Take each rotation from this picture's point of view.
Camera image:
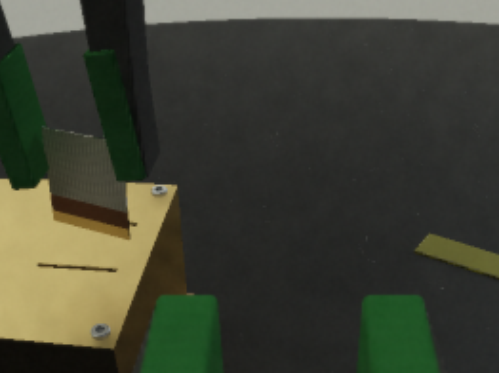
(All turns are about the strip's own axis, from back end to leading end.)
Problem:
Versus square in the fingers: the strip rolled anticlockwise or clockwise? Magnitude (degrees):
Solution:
clockwise, 13°
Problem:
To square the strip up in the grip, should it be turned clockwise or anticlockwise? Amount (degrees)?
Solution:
anticlockwise, 13°
